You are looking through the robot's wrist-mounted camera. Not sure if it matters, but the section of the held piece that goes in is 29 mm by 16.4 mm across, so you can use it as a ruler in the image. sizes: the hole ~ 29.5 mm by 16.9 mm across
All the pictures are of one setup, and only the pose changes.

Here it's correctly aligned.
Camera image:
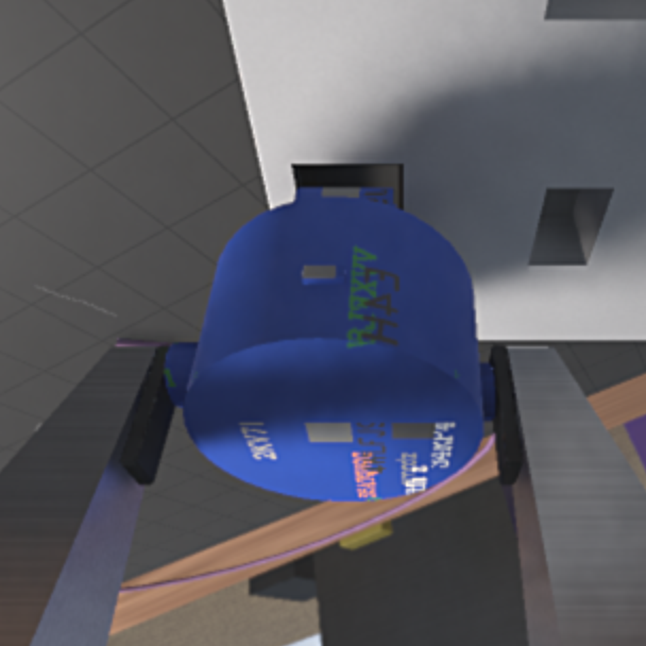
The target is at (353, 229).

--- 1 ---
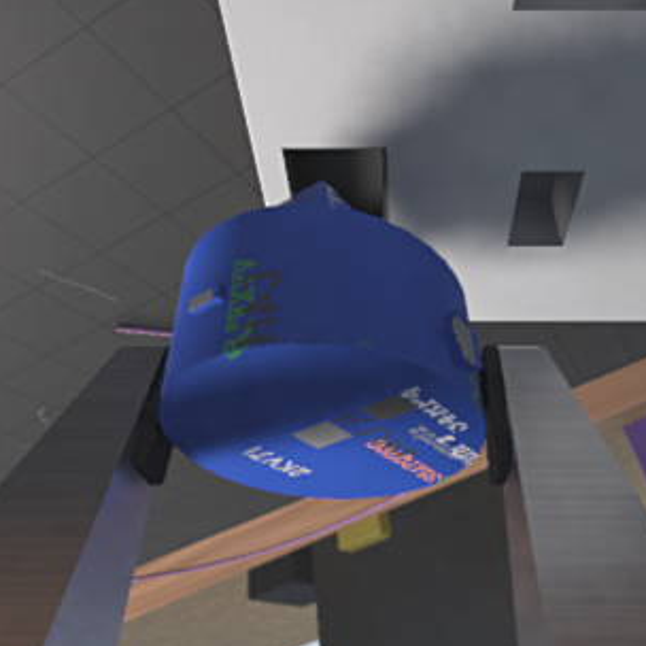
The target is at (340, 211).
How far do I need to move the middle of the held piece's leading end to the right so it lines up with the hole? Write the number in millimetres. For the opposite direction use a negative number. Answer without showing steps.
0.5

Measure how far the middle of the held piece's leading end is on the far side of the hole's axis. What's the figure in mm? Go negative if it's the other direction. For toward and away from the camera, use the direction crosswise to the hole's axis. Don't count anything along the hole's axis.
-2.0

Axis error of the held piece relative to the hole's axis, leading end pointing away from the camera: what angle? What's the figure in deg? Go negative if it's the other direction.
1

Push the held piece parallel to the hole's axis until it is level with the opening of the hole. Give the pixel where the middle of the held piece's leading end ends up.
(339, 203)

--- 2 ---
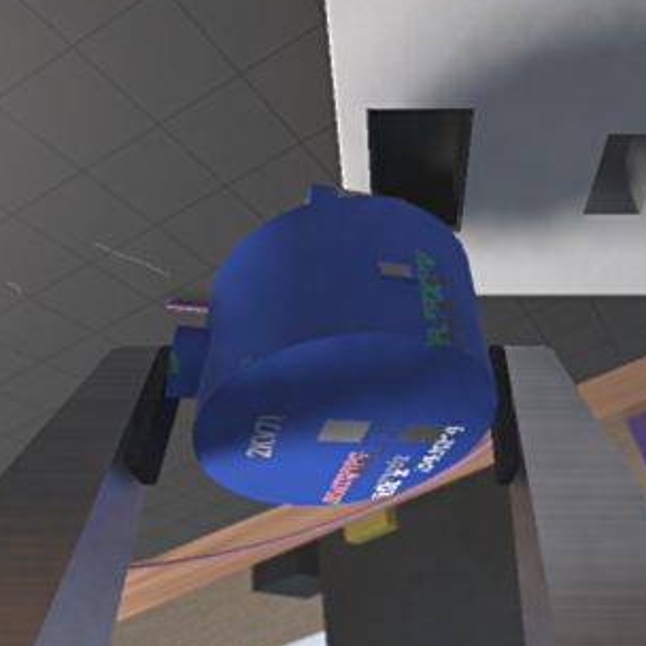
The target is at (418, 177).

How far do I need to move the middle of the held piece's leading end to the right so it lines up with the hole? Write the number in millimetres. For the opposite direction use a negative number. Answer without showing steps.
14.6

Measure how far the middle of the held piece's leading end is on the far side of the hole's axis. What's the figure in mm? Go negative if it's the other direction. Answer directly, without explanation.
5.1

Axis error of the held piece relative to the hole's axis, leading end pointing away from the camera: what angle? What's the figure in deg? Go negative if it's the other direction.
1

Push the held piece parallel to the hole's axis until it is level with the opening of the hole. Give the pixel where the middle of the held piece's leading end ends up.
(343, 193)

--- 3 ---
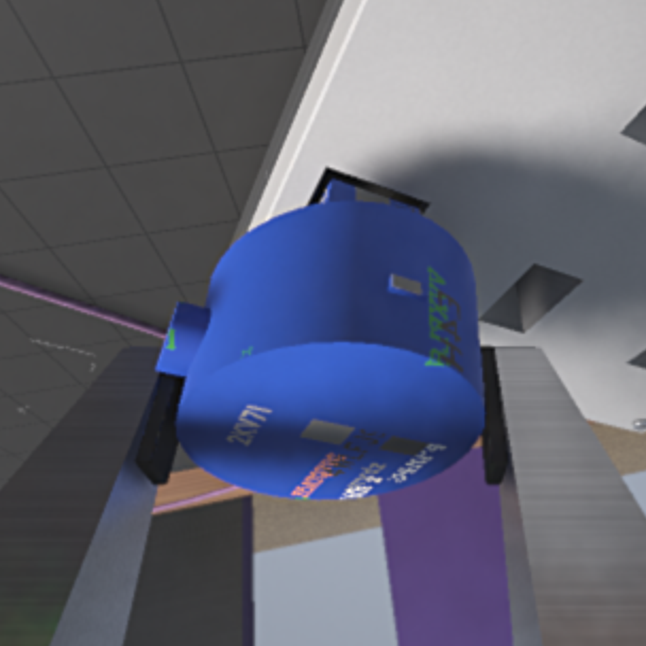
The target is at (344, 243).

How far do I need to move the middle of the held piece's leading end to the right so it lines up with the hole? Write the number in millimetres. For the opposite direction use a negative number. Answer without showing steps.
-0.2

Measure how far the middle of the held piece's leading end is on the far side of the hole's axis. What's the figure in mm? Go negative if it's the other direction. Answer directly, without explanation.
0.1

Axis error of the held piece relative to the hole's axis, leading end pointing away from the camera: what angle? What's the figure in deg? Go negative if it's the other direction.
0

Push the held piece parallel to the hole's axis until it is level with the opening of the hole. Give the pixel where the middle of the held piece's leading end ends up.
(345, 243)

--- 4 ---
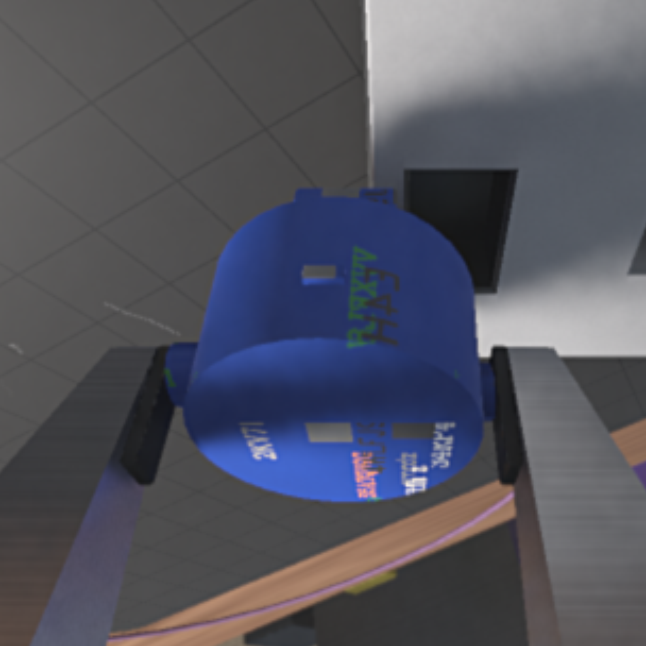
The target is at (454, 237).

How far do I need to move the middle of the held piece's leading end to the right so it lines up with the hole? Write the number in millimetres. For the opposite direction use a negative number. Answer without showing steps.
18.8

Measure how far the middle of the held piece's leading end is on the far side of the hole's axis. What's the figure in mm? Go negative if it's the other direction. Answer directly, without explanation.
0.3

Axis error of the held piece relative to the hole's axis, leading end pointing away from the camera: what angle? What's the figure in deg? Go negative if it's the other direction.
-3

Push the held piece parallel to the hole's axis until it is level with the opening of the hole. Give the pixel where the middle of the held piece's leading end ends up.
(352, 240)

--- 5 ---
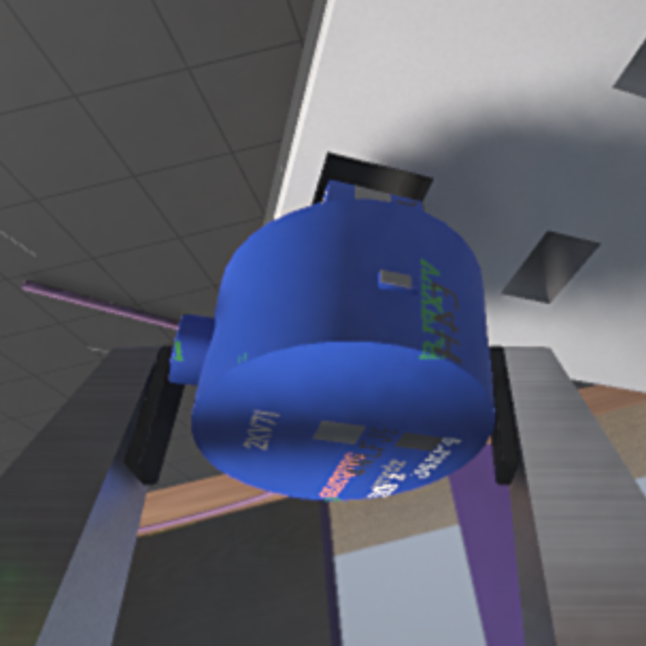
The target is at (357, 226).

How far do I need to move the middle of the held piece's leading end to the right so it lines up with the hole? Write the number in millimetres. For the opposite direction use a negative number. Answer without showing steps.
0.2

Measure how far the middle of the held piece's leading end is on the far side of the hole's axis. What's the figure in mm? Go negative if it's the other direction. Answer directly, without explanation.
0.0

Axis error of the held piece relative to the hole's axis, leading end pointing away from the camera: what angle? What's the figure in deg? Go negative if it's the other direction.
0

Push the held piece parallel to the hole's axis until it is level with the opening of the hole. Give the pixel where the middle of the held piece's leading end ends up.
(356, 226)

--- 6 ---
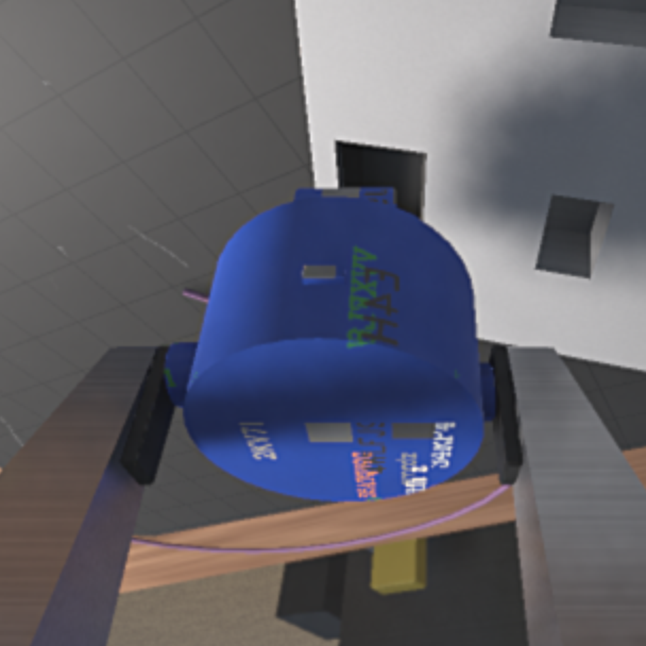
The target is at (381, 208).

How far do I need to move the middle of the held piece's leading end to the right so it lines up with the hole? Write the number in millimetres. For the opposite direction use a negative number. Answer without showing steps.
2.4

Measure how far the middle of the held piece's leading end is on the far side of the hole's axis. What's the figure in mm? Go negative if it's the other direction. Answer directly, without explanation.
-6.7

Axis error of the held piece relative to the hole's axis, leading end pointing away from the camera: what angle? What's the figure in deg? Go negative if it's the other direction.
0

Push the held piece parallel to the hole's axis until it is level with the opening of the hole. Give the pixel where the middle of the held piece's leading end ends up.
(380, 181)
